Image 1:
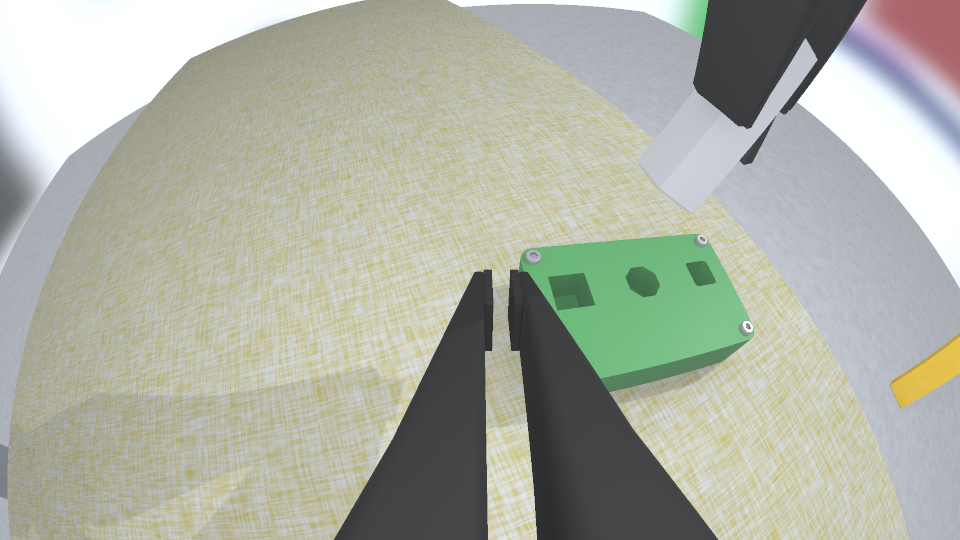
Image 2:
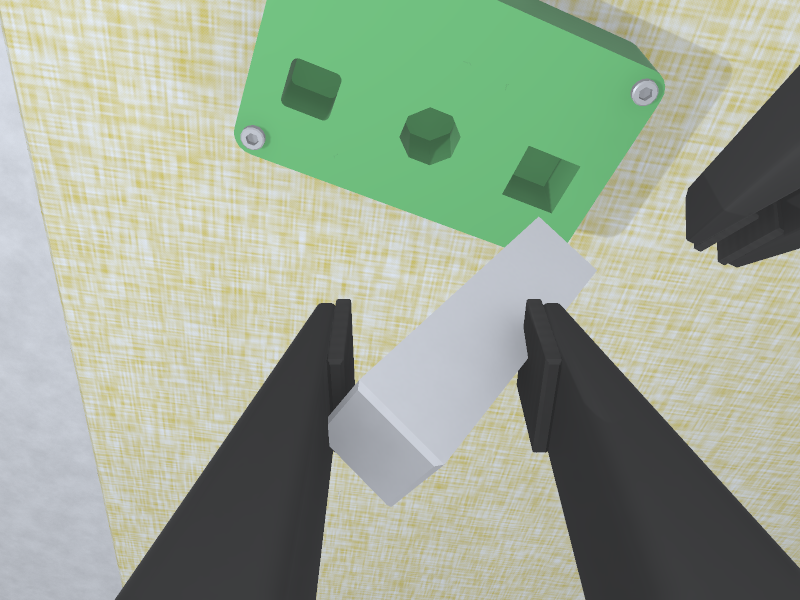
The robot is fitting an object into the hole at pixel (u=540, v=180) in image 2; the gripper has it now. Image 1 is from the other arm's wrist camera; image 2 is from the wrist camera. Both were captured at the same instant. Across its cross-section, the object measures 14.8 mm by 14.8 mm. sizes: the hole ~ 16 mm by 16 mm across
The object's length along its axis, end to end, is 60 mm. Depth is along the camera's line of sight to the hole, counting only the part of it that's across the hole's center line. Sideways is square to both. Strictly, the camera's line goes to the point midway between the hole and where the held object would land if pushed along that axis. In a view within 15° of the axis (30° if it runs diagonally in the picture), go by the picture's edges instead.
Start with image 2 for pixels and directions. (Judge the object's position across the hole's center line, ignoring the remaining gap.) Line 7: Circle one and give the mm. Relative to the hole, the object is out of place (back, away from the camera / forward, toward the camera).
Forward, toward the camera, 14.4 mm
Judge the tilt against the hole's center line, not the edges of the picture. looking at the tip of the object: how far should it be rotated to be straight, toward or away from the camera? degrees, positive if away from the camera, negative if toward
-16°
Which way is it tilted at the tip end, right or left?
right
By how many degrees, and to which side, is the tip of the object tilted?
26° to the right
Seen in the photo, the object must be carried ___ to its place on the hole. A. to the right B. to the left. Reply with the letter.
A
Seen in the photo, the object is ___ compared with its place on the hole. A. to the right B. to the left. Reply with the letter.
B
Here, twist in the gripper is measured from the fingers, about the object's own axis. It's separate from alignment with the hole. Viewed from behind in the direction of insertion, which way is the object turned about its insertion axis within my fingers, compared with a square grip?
Clockwise
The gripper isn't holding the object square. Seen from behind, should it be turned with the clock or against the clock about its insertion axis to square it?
It should be turned against the clock.
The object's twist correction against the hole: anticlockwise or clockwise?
The twist correction is anticlockwise.
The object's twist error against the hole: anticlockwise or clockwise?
The twist error is clockwise.
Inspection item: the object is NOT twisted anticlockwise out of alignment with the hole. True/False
True
